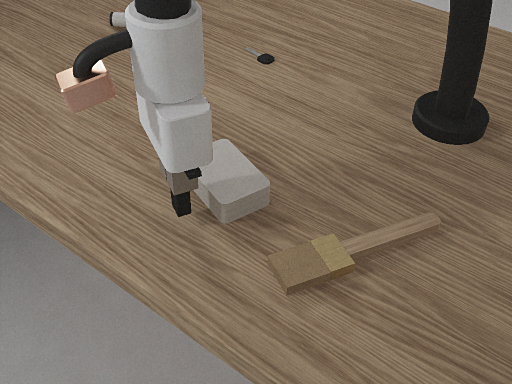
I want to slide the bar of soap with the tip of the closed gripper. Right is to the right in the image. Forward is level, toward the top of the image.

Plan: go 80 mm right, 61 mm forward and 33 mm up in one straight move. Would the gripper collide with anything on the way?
Yes
